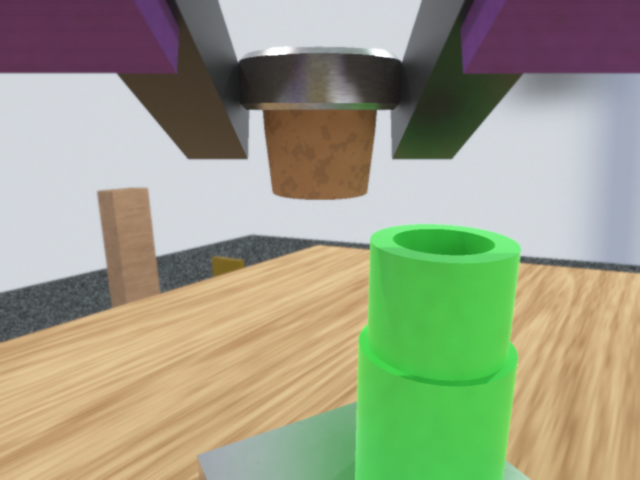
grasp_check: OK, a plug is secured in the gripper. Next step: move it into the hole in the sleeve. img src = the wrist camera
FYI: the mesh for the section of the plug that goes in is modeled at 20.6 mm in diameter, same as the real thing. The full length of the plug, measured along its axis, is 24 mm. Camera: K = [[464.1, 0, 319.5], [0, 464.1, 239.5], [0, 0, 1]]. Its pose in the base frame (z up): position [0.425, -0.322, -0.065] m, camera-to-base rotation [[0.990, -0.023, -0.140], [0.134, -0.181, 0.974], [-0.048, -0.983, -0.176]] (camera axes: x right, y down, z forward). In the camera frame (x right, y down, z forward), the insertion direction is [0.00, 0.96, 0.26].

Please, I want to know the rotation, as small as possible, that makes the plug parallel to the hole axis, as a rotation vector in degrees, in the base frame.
[0, 0, 0]

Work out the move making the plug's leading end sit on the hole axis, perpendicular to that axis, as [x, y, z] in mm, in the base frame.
[25.1, 10.9, -0.6]

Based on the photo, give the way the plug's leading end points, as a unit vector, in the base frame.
[-0.06, 0.08, -0.99]

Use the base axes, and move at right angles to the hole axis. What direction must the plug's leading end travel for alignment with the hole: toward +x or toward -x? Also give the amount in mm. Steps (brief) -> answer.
Move to the right ≈ 25.0 mm, along [1.00, -0.01, -0.06]
Move further from the camera ≈ 11.1 mm, along [0.01, 1.00, 0.08]
x: 25.0 × 1.0 + 11.1 × 0.01 = 25.1 mm
So: 25.1 mm +x

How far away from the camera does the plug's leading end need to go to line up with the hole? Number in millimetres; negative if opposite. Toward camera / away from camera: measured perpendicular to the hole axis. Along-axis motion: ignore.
11.1

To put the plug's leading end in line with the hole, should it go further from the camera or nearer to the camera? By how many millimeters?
11.1 mm further

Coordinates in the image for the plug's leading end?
(319, 191)

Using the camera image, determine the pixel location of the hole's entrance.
(442, 240)

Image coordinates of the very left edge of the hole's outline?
(392, 238)

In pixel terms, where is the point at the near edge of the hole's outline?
(448, 255)

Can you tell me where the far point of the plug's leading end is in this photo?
(326, 184)

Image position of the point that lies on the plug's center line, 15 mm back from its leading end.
(319, 110)

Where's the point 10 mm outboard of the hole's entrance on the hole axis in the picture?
(446, 194)

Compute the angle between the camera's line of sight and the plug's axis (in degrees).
81

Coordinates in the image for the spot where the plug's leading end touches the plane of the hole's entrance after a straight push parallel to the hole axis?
(319, 250)

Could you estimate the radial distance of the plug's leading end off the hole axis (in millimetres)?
27.3
